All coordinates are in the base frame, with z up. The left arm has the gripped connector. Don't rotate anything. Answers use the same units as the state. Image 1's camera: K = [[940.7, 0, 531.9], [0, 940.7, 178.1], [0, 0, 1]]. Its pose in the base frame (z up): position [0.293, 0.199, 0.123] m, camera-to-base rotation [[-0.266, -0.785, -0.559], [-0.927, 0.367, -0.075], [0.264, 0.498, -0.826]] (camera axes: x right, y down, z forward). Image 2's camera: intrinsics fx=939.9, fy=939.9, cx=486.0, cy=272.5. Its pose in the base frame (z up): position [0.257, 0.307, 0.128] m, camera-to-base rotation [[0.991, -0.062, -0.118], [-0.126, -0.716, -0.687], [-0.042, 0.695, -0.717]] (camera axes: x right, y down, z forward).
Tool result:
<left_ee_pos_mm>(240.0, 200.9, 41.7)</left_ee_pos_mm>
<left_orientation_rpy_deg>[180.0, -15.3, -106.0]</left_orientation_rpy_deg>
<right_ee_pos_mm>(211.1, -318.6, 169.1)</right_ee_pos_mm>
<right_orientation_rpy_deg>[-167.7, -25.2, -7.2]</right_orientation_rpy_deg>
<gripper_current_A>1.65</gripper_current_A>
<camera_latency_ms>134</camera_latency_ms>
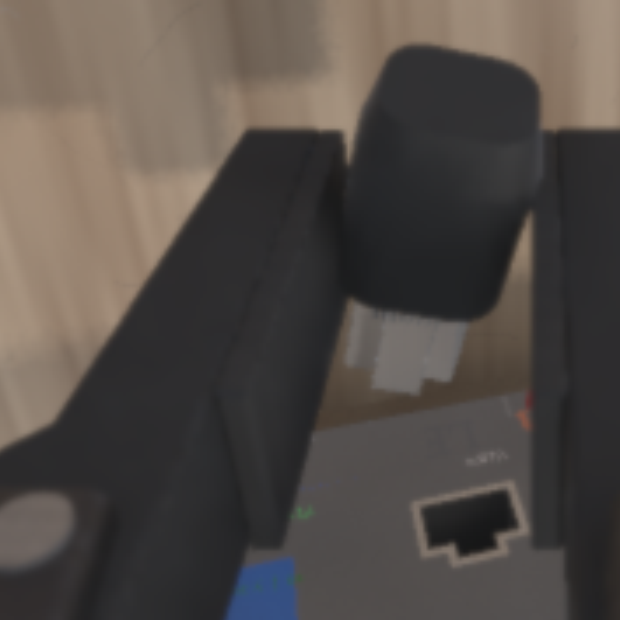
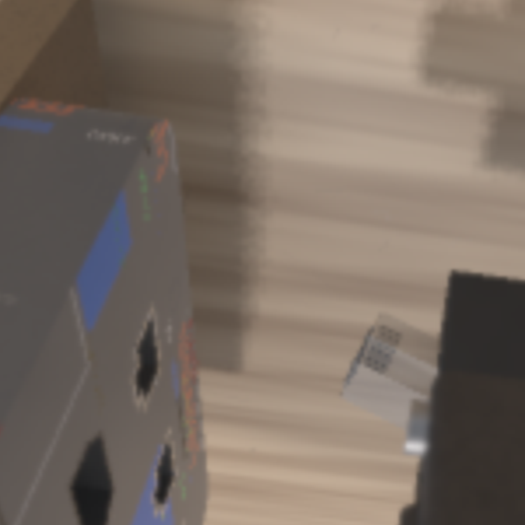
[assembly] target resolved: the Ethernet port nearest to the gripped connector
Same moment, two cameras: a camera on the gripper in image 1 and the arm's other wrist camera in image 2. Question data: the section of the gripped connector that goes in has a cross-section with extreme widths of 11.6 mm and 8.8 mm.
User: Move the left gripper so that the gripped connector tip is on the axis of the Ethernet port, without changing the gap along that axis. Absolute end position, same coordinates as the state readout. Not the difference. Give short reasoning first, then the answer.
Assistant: Now at (240.0, 200.9, 41.7)
Move by (-1.8, -6.4, 0.3)
x: 240.0 - 1.8 = 238.2
y: 200.9 - 6.4 = 194.5
z: 41.7 + 0.3 = 42.0
Answer: (238.2, 194.5, 42.0)
